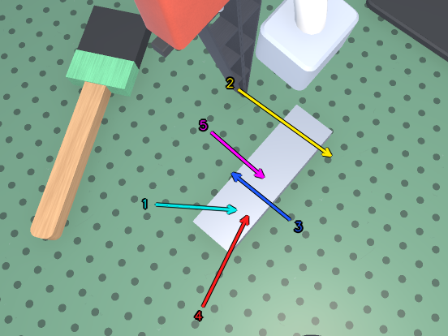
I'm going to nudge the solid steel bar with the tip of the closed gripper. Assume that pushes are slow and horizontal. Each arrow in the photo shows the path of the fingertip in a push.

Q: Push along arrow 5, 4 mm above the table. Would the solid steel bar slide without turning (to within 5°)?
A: Yes.
